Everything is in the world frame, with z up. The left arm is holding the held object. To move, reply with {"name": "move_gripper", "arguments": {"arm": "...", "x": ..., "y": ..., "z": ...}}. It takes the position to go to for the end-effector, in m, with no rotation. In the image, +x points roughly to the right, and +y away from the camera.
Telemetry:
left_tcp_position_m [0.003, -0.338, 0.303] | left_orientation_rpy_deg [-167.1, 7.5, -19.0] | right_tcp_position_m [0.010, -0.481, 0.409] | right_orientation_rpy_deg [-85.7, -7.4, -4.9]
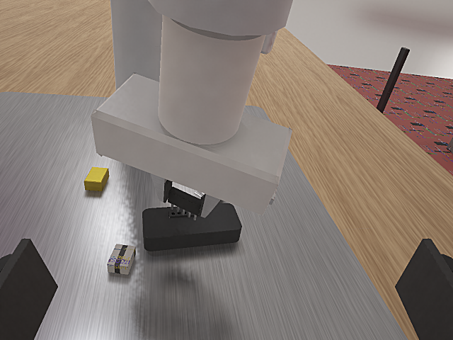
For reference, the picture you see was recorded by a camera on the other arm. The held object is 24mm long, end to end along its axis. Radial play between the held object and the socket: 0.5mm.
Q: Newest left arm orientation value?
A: [-167.1, 7.5, -19.0]
